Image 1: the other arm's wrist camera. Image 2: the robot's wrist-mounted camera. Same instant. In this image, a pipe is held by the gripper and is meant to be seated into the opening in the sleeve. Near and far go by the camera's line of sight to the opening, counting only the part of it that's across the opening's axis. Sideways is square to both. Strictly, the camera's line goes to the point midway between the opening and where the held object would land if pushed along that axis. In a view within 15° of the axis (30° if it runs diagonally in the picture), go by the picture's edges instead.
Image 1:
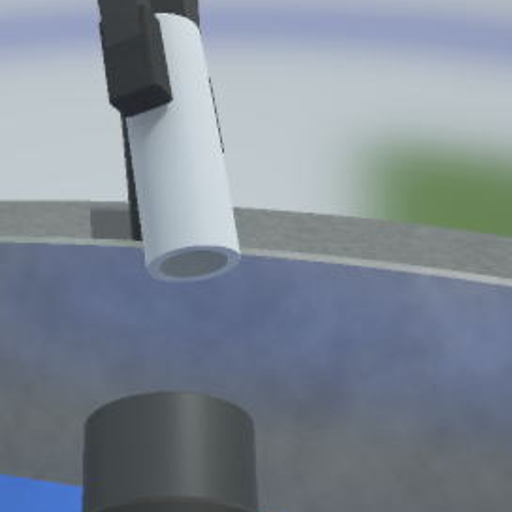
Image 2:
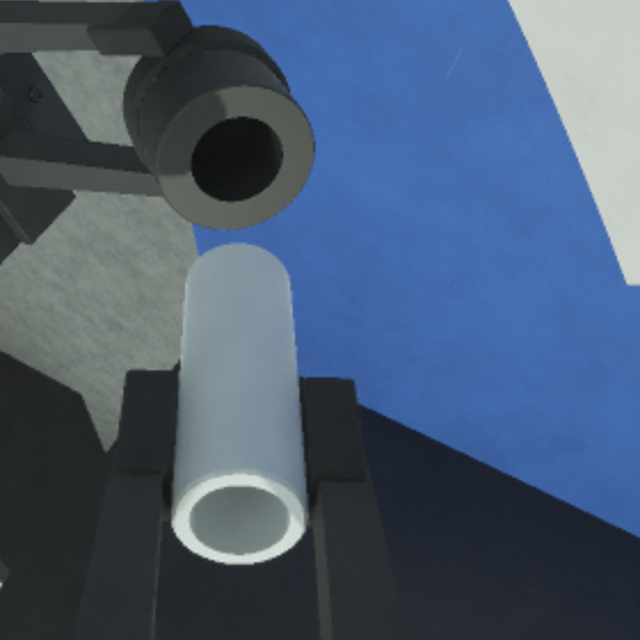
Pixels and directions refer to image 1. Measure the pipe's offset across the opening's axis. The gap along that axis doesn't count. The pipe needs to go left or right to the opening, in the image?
Left
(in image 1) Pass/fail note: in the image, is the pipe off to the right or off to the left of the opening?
Off to the right
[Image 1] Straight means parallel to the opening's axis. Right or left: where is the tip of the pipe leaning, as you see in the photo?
right
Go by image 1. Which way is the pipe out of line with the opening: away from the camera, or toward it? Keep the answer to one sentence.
It is out of line toward the camera.
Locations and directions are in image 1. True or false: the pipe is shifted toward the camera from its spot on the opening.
True
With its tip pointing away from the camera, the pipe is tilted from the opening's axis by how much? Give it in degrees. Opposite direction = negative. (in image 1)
13
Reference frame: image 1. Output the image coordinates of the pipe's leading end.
[193, 264]
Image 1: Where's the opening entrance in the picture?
[169, 428]
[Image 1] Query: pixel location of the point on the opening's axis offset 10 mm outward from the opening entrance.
[168, 377]
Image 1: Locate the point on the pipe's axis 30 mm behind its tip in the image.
[171, 122]
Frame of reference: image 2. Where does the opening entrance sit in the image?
[237, 160]
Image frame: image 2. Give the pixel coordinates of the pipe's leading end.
[237, 288]
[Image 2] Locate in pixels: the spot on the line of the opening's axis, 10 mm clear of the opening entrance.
[252, 185]
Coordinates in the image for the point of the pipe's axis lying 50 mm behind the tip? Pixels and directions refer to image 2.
[239, 514]
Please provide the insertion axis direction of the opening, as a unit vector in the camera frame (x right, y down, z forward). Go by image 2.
[-0.21, -0.60, 0.77]
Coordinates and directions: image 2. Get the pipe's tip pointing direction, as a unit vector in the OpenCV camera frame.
[0.04, -0.61, 0.79]
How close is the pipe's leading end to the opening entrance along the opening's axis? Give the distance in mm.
27.6 mm
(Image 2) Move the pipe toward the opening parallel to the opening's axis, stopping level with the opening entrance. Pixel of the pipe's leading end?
[199, 205]
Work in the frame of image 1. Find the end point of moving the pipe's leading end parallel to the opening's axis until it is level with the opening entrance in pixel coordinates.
[198, 403]
